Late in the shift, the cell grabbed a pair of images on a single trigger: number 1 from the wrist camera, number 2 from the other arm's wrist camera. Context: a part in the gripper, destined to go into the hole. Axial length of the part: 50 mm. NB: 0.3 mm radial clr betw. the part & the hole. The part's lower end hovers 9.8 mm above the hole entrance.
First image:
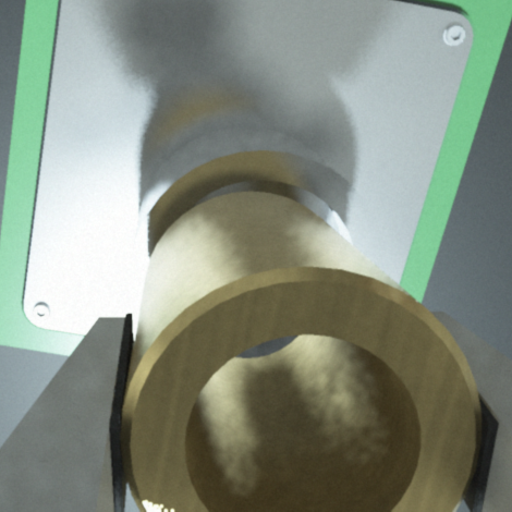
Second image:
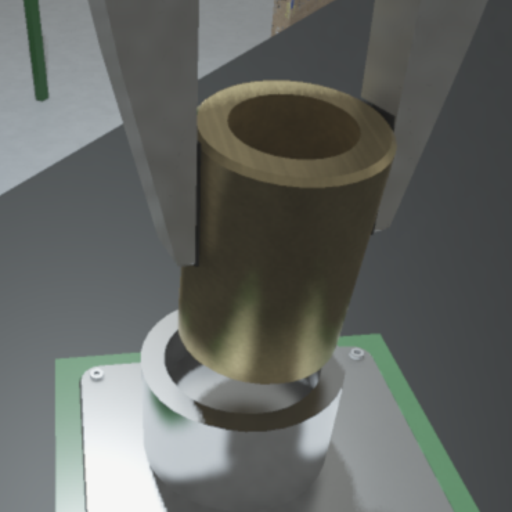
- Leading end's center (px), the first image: [248, 295]
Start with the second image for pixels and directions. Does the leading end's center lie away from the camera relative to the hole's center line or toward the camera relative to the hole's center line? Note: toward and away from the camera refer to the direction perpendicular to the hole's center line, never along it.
Away
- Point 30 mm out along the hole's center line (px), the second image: [252, 252]
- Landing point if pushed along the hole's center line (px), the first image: [242, 274]
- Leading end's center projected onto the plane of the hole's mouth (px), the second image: [253, 356]
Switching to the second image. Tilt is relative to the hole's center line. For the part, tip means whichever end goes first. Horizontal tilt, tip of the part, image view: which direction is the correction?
Right
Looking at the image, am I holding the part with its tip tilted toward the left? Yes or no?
Yes
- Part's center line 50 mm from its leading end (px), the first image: [302, 445]
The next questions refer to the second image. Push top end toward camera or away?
away
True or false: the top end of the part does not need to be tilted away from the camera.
False
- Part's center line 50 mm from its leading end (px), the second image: [293, 125]
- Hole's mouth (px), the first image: [257, 276]
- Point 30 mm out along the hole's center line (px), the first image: [282, 351]
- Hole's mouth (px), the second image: [242, 357]
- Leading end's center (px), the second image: [257, 324]
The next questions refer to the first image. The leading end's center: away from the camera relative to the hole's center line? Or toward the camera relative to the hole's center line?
Toward
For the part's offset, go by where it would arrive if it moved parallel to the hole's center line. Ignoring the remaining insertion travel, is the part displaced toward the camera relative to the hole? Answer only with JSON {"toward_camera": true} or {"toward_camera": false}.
{"toward_camera": true}
